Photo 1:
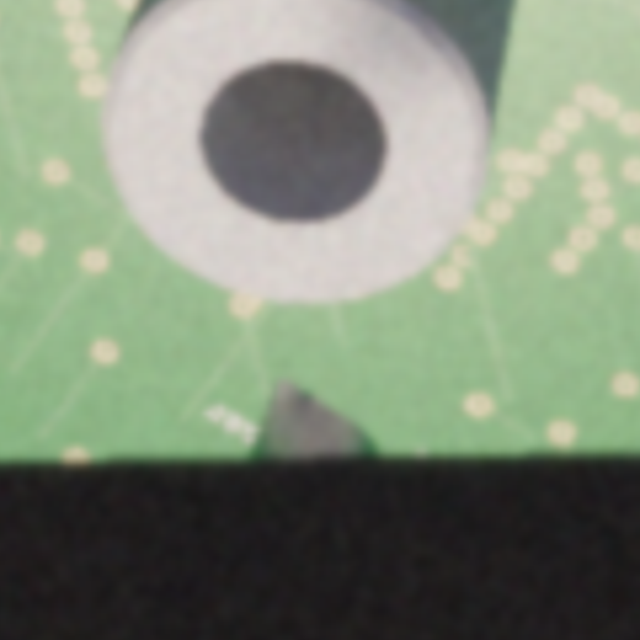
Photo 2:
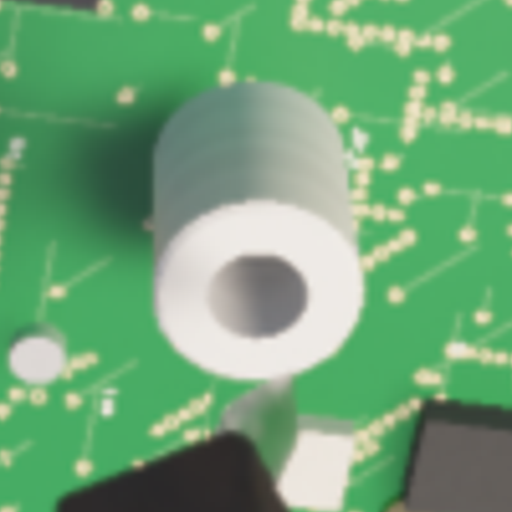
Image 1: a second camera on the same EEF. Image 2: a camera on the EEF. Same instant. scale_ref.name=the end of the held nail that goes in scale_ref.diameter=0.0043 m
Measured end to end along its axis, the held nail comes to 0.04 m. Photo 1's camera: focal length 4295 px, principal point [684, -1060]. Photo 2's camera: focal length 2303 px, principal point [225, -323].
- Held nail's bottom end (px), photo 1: [283, 387]
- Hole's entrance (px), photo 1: [293, 142]
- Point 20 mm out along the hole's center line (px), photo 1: [189, 542]
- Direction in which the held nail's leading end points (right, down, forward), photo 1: [-0.22, -0.11, 0.97]
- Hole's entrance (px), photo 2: [257, 296]
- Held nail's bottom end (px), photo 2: [288, 376]
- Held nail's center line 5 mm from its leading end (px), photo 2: [266, 418]
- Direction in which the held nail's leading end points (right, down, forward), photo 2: [0.26, -0.17, 0.95]
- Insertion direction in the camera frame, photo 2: [-0.03, -0.35, 0.94]
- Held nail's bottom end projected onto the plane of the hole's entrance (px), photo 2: [279, 270]
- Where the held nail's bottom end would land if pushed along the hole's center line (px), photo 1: [329, 195]
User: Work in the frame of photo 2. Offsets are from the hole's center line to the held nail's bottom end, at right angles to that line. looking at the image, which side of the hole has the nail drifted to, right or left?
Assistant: right
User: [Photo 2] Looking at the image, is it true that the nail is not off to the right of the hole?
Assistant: No
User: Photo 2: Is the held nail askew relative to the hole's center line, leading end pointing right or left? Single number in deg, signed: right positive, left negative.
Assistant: 15.8
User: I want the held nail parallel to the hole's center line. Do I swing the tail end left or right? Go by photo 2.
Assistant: Right
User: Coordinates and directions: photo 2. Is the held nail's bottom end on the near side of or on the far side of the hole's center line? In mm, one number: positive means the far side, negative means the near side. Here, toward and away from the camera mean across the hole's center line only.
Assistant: -2
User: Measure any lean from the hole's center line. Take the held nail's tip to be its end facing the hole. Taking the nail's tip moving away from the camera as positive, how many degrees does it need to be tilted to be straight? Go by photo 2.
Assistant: -11.8°
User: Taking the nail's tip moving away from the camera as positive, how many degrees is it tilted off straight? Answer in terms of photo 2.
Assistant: 11.8°
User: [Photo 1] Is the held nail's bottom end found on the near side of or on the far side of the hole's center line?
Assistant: Far side
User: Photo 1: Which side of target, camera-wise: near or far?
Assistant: Far.
